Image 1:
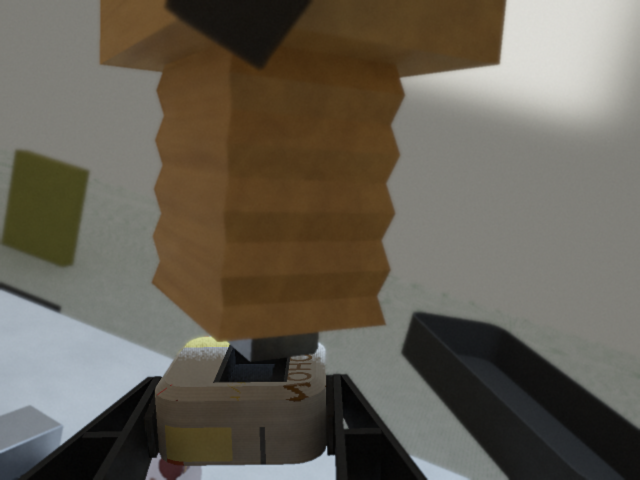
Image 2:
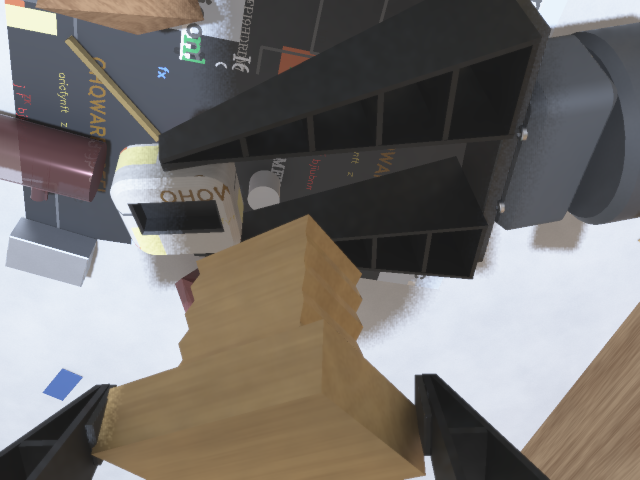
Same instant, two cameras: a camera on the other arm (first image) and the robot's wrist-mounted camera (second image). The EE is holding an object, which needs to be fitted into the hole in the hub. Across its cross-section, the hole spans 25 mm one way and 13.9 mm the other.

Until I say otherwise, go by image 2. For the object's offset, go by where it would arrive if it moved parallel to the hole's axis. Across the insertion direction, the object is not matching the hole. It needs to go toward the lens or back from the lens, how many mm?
Back from the lens, 11.5 mm.
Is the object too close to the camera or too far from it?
Too close
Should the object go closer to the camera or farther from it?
Farther
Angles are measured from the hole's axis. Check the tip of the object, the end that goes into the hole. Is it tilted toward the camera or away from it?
Away from it
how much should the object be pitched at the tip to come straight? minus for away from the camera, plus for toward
+4.0°
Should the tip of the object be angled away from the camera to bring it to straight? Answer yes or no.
no
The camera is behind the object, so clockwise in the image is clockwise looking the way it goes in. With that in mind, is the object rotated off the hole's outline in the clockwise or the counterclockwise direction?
It's rotated off in the counterclockwise direction.
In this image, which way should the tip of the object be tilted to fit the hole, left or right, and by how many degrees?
Left, 3.2 degrees
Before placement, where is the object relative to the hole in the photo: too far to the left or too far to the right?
It's too far to the right.
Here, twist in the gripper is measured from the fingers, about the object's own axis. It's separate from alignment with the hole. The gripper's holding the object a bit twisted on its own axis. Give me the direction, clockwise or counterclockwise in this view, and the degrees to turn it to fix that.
Clockwise, 29.1°
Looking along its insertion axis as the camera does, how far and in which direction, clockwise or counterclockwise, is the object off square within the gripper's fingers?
It's 29.1° counterclockwise off square in the fingers.
